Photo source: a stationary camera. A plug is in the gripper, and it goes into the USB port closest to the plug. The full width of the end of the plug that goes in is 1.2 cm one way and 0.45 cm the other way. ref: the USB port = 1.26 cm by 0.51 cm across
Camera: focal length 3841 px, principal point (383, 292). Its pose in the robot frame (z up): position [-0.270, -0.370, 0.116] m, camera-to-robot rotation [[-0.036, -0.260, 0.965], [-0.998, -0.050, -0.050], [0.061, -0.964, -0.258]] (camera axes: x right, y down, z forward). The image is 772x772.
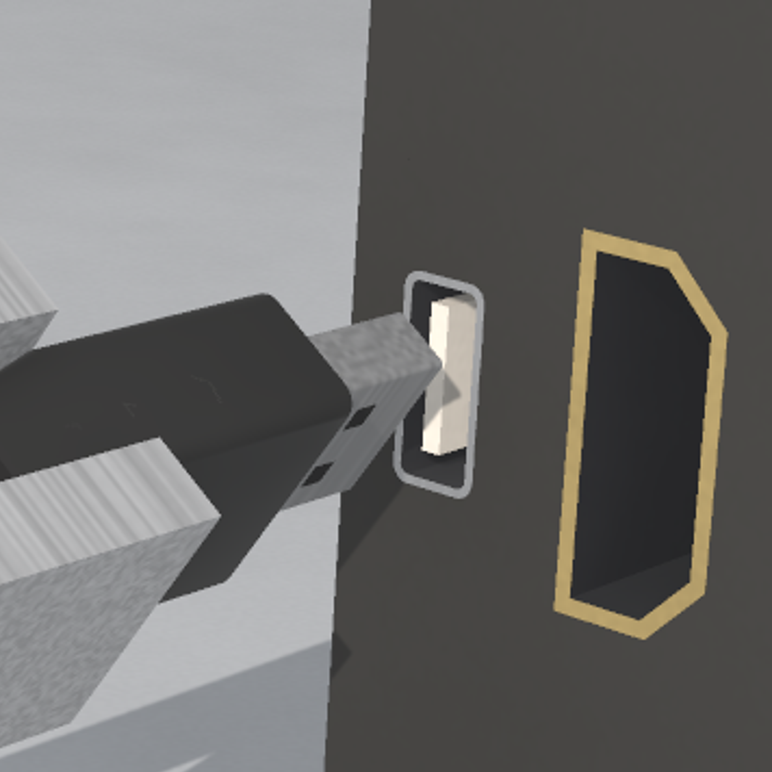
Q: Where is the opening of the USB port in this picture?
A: (438, 384)
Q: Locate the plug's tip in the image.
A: (376, 401)
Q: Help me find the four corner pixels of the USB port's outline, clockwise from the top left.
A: (413, 277), (477, 295), (464, 491), (400, 471)
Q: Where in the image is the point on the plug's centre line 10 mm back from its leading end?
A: (269, 432)
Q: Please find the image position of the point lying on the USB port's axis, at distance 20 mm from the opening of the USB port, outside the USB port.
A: (223, 446)
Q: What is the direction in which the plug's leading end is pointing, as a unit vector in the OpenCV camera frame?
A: [0.63, -0.16, 0.76]
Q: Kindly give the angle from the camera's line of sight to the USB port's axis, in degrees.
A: 40°
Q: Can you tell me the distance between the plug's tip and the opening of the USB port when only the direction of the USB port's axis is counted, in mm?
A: 3.8 mm
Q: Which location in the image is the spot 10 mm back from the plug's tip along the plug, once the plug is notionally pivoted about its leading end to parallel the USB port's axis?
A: (269, 432)
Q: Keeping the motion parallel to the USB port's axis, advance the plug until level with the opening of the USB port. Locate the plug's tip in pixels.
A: (415, 390)
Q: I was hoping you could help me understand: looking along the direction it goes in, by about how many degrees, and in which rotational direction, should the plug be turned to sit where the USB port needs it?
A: 35° counterclockwise
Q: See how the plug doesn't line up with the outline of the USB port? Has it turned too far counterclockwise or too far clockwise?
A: clockwise
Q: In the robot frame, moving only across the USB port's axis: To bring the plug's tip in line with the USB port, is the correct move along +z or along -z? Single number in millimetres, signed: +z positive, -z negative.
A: 0.8
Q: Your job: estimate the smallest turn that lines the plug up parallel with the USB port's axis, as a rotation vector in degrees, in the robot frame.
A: [0, 0, 0]
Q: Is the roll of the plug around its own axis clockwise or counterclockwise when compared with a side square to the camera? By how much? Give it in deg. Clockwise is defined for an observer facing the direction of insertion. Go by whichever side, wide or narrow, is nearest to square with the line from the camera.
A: Counterclockwise, 30°
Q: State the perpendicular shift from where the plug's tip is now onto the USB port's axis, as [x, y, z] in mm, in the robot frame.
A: [-1.2, -1.4, 0.8]
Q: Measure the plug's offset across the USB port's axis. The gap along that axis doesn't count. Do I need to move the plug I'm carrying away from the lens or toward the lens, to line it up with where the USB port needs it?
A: I need to move it toward the lens.
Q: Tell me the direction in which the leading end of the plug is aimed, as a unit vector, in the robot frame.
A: [0.75, -0.66, 0.00]
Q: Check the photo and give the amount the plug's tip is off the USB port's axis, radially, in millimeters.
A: 2.0 mm
